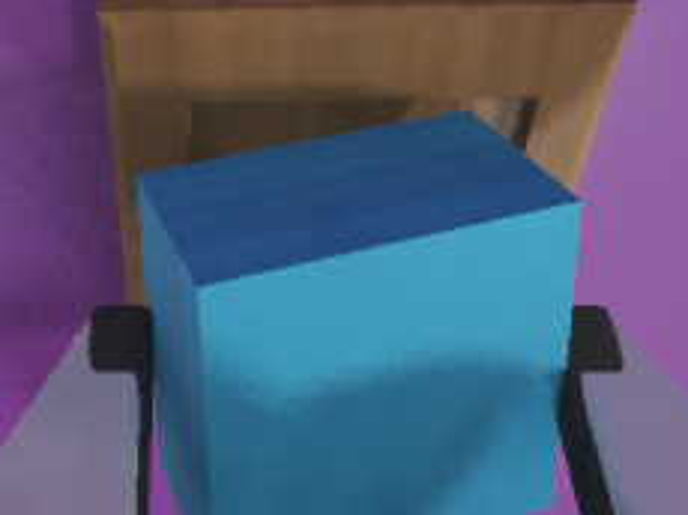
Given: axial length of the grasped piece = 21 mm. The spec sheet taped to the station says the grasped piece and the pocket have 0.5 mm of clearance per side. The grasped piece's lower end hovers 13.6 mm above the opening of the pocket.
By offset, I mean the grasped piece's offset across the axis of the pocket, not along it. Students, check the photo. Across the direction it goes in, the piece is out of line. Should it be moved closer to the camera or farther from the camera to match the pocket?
Farther
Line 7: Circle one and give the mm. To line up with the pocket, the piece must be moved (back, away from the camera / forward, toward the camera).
Back, away from the camera, 3 mm
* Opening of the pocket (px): (350, 209)
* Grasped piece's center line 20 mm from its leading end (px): (388, 400)
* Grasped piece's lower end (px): (311, 289)
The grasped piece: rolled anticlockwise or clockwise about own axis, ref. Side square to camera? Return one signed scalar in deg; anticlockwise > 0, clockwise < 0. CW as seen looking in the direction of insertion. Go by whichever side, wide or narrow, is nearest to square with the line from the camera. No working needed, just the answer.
-28
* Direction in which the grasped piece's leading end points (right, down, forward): [-0.29, -0.37, 0.88]
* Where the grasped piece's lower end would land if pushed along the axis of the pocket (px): (302, 197)
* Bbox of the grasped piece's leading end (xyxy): [136, 109, 468, 462]
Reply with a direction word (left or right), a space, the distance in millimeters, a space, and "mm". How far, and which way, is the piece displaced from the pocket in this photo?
left 6 mm
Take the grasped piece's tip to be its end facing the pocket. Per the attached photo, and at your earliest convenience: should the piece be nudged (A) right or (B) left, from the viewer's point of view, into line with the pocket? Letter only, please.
A
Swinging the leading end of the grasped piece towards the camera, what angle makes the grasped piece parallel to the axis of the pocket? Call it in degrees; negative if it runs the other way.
19
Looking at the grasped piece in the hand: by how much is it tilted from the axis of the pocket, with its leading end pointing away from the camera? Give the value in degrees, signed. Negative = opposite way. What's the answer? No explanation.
19
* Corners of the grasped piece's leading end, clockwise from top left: (136, 174), (468, 109), (455, 384), (160, 462)
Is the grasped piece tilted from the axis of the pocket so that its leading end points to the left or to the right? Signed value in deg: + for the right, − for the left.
-20
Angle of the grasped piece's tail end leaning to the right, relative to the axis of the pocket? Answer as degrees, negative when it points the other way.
20
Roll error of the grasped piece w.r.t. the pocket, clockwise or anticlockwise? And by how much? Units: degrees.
Clockwise, 1°
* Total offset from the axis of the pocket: 7 mm
